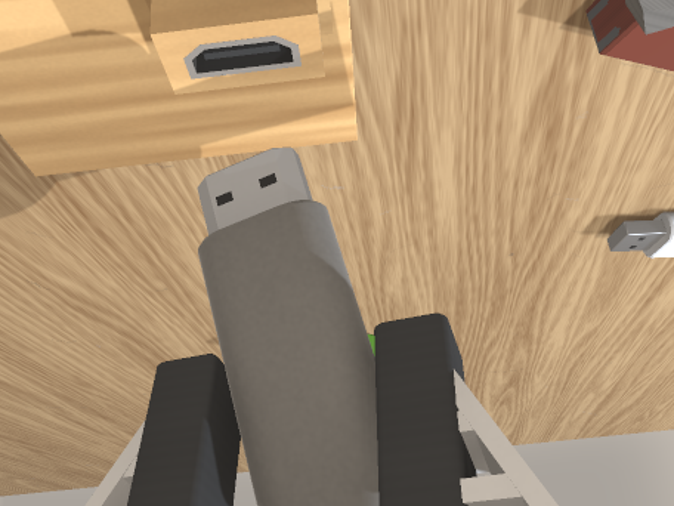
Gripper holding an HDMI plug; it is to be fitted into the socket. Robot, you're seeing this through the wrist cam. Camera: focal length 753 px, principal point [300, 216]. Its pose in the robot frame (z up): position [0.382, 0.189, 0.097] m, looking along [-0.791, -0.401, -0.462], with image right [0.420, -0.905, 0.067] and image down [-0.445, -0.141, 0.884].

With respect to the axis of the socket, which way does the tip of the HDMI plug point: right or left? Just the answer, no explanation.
left

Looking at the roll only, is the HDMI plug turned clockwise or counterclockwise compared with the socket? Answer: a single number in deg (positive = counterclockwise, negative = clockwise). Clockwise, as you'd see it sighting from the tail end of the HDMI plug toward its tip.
14

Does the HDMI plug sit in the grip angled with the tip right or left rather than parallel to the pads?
left

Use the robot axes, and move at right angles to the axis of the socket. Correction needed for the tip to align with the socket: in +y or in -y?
-y

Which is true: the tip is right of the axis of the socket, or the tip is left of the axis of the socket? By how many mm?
left, 0.2 mm

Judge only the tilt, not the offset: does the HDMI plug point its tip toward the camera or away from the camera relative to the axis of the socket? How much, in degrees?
toward, 2°

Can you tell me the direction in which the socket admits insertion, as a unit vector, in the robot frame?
[0.00, 0.00, -1.00]

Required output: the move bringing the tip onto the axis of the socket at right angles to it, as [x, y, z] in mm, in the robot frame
[-1.5, -0.8, 0.0]

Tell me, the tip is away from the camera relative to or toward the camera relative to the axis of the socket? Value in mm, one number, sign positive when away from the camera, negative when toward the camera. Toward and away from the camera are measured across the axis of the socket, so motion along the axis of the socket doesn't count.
-1.7

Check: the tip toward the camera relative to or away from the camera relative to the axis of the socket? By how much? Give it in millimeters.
toward, 1.7 mm

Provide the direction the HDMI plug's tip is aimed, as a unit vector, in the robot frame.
[-0.04, 0.20, -0.98]
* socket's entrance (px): [241, 56]
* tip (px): [244, 167]
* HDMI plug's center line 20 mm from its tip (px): [283, 307]
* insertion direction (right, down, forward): [-0.07, -0.88, 0.46]
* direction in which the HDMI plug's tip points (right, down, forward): [-0.27, -0.88, 0.40]
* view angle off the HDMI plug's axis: 62°

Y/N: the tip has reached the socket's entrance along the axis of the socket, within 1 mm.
no
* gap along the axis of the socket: 20.1 mm
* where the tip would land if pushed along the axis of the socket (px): [240, 48]
